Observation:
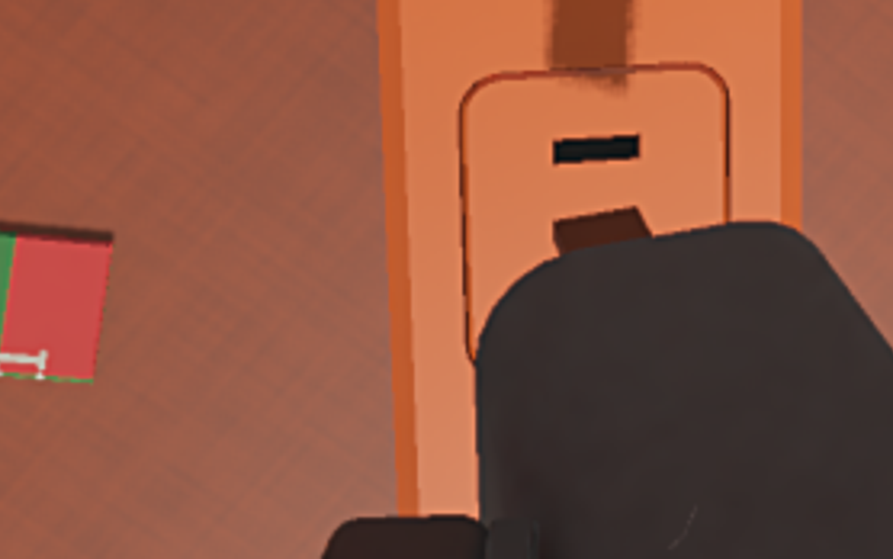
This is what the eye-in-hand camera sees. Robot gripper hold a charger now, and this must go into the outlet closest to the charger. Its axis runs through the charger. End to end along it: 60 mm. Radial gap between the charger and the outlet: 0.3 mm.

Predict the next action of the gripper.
Tilt the charger's back end 12° to the left and 3° further from the camera, pivoting on its tip. Then guide it straight in.
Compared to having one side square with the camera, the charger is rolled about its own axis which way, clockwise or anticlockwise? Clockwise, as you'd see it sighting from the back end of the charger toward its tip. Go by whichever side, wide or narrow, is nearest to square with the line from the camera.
clockwise
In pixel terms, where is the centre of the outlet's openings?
(597, 223)
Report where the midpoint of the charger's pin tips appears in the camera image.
(596, 302)
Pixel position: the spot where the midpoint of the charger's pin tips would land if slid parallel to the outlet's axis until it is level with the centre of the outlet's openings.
(595, 223)
